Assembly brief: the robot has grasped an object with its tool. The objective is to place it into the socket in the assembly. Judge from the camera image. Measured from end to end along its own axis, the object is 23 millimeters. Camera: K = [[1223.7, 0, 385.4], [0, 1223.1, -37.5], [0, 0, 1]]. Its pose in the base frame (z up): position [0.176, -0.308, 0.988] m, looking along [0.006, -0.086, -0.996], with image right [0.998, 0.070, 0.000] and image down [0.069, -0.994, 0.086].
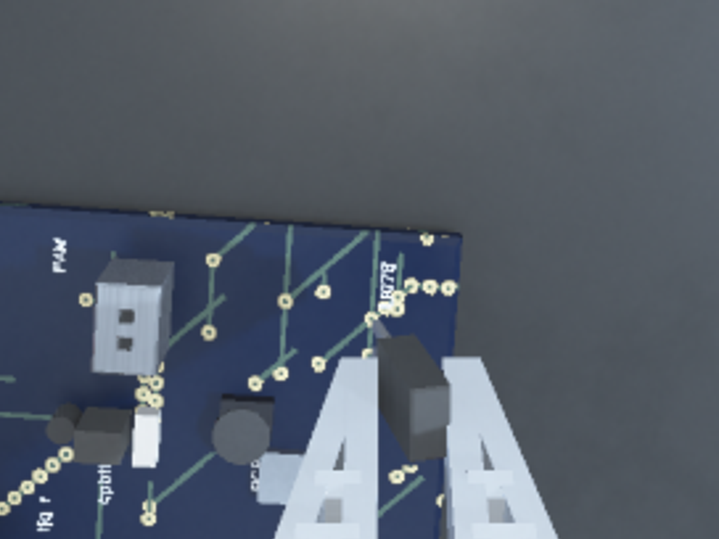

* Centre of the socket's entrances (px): [125, 331]
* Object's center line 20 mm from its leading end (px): [423, 412]
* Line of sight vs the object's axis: 27.5 degrees
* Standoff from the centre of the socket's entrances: 2.4 mm
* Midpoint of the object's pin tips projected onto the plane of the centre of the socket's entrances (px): [375, 330]
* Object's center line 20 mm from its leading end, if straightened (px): [373, 411]

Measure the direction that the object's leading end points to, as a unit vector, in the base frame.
[-0.27, 0.00, -0.96]

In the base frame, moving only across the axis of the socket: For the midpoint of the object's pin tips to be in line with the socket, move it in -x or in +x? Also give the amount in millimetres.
-x, 31.1 mm

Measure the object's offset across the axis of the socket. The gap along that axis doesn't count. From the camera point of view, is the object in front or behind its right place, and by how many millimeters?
In front, 8.7 mm

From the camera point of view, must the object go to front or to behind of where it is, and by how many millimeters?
To behind, 8.7 mm

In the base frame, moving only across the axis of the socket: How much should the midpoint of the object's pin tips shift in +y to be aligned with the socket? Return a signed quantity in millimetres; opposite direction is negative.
-2.3

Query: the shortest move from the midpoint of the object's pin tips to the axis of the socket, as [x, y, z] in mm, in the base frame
[-31.1, -2.3, 0.0]

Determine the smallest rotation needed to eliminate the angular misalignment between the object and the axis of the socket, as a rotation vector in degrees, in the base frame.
[0, -16, 0]

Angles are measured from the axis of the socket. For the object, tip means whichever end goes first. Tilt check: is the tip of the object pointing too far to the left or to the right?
left
